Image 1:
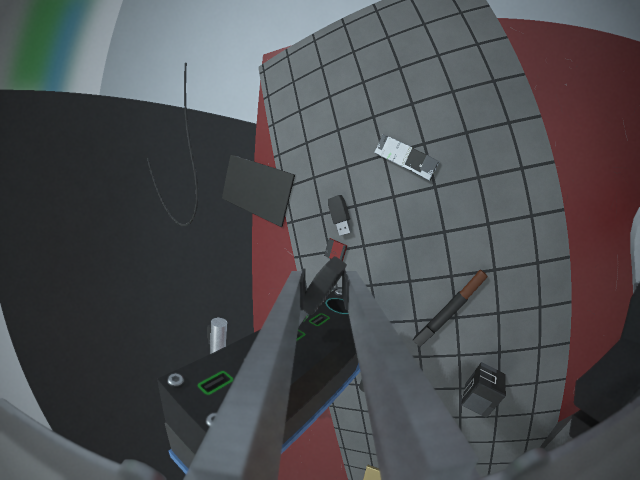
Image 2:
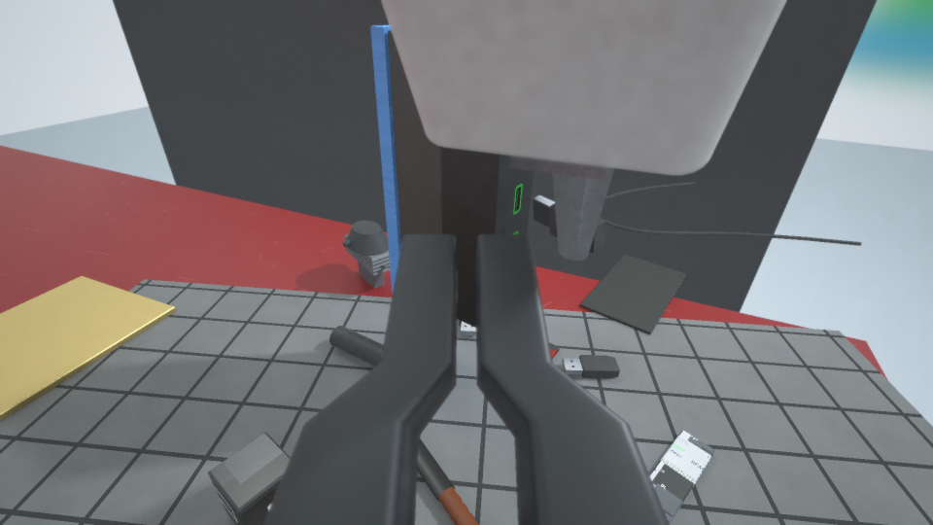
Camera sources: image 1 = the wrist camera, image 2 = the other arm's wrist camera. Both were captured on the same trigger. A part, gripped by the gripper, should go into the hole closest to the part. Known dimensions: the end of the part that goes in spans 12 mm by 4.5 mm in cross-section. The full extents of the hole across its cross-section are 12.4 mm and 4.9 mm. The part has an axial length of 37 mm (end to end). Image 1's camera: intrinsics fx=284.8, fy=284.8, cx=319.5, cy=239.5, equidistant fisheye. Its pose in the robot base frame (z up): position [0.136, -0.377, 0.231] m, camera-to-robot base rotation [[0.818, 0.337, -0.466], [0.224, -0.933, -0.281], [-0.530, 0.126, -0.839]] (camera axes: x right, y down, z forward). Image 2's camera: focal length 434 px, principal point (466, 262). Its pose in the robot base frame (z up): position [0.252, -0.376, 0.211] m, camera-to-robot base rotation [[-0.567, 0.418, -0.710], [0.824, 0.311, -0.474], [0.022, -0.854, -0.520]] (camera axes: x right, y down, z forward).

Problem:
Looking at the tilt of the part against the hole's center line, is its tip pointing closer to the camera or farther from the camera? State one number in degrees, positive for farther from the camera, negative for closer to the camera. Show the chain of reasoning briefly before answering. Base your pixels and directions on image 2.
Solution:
If it were straight, the part would be seen about 68° from end-on
It's seen about 52° from end-on
Its back end leans 68 - 52 = 16° closer to the camera, so its tip points farther from the camera
Answer: 16
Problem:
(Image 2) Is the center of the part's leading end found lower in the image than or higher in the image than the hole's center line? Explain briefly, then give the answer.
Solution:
Tip at (536, 207), hole at (517, 199)
Gap along the axis ≈ 10.5 mm
Pushed straight in, it lands at (516, 202)
Its miss has a component of 3.1 px down in the image
Scale that way ≈ 2.09 px/mm
Offset = 3.1 / 2.09 = 1.5 mm
Answer: Lower
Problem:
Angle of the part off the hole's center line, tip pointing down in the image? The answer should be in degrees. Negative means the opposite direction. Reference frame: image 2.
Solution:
-8
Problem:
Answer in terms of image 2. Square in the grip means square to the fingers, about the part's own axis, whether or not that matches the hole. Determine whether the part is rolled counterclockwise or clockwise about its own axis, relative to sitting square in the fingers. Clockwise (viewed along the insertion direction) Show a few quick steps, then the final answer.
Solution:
Across its tip, its midline runs from (535, 196) to (536, 218)
Square in the fingers, that would run from (532, 199) to (540, 215)
So it's rolled about 25° clockwise
Answer: Clockwise
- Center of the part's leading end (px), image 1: (299, 319)
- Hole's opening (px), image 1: (293, 336)
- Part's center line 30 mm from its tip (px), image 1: (328, 276)
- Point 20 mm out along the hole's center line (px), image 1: (300, 303)
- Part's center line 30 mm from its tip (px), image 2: (586, 231)
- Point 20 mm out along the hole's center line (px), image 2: (555, 209)
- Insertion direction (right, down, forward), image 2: [-0.82, -0.31, 0.47]
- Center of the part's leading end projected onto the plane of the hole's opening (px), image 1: (295, 336)
